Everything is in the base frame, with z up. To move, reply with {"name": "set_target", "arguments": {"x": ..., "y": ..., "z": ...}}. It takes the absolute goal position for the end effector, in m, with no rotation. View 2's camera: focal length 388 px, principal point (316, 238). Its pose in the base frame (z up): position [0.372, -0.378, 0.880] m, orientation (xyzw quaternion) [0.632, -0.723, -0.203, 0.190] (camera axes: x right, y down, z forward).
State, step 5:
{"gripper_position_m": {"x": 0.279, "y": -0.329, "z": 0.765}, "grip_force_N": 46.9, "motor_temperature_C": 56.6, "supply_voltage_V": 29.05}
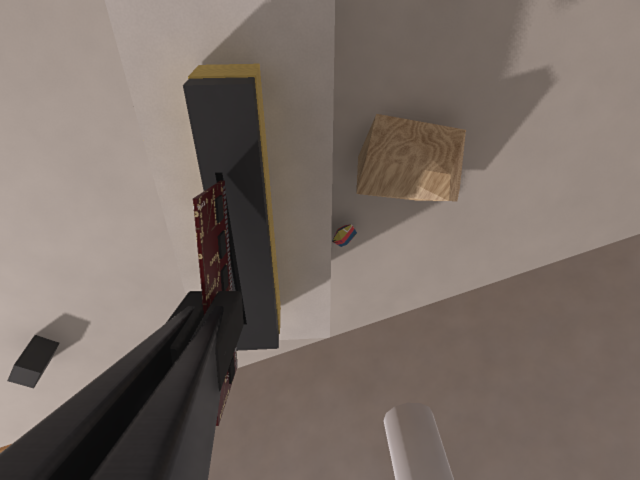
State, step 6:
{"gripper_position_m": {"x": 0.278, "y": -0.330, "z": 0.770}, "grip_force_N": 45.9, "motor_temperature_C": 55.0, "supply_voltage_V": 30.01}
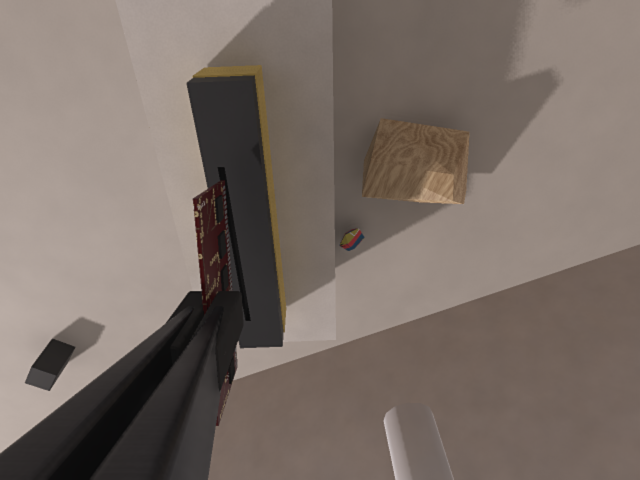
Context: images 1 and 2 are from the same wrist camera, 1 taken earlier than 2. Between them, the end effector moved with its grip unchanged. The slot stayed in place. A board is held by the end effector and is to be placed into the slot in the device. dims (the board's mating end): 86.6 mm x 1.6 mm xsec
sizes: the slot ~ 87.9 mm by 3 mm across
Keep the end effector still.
{"name": "set_target", "arguments": {"x": 0.278, "y": -0.330, "z": 0.770}}
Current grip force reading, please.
45.9 N
